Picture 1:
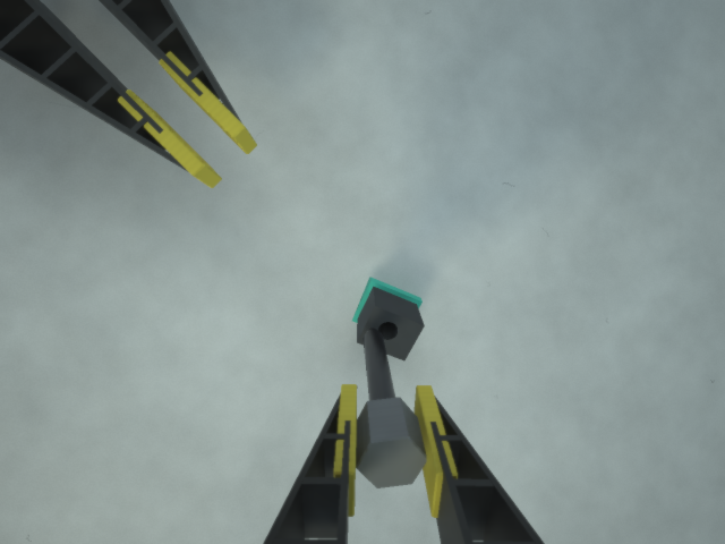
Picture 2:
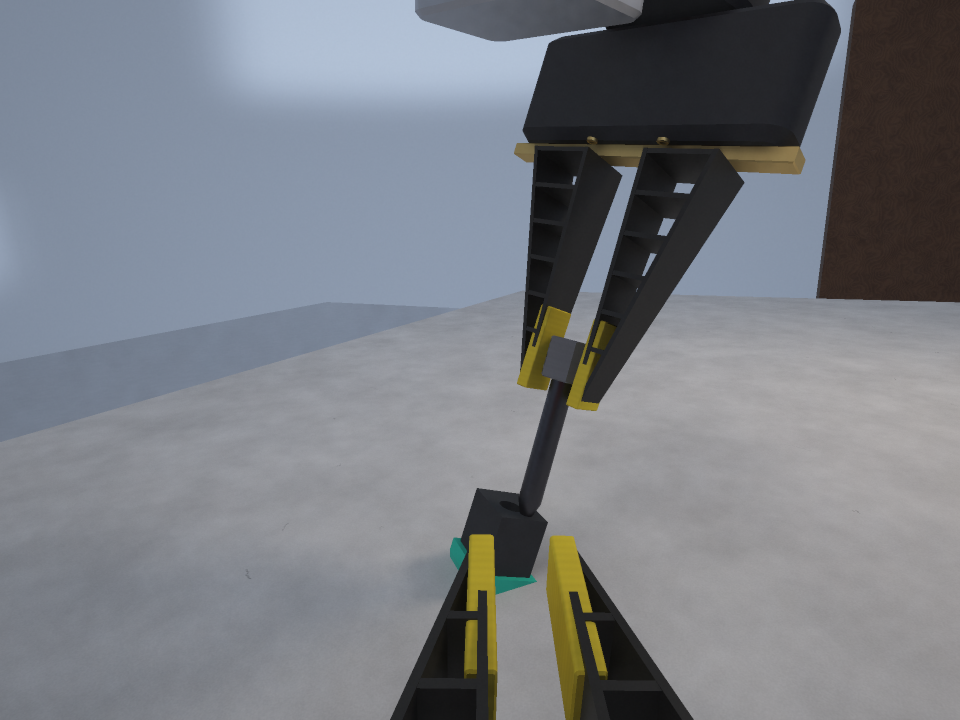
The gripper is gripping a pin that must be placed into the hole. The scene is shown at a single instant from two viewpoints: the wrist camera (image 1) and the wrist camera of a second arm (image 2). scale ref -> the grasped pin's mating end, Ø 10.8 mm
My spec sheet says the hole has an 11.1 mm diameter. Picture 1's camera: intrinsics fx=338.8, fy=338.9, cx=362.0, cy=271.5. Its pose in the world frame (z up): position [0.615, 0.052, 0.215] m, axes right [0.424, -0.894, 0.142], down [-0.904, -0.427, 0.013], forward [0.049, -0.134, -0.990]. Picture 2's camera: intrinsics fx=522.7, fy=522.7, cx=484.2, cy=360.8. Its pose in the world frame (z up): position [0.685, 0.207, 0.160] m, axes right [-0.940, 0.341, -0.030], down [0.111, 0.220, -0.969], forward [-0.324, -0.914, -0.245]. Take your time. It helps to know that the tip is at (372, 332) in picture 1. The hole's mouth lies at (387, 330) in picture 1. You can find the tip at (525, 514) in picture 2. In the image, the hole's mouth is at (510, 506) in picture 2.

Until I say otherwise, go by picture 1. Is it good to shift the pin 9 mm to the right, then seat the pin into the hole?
No. Swing the pin's tail end 3 deg to the left, pivoting on its tip. Then make that move, and slide it straight in.
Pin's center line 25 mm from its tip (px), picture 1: (376, 359)
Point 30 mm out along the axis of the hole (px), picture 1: (392, 362)
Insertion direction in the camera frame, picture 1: [0.00, -0.34, 0.94]
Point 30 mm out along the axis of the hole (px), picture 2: (529, 447)
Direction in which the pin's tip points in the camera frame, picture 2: [-0.26, 0.96, 0.07]
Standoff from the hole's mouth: 0 mm
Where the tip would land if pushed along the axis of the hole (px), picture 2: (525, 514)
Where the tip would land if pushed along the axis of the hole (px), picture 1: (372, 332)
